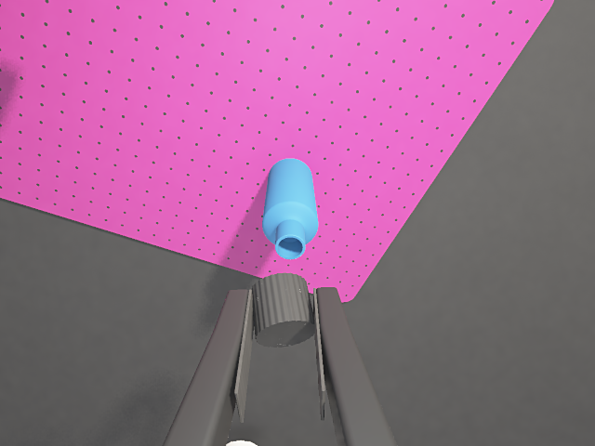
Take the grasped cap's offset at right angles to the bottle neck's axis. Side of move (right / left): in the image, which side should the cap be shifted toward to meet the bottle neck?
Right

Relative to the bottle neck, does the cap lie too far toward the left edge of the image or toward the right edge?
It lies too far toward the left edge.

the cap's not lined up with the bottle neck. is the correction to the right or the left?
to the right

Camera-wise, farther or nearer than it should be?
Nearer

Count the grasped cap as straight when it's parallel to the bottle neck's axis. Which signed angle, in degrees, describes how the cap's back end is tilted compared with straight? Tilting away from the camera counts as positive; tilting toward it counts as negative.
+18°

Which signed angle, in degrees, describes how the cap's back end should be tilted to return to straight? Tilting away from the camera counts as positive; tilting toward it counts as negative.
-18°

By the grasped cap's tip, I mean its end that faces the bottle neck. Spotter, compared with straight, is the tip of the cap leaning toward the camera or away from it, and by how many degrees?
Toward the camera, 18°

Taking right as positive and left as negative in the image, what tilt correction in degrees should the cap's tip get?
9°
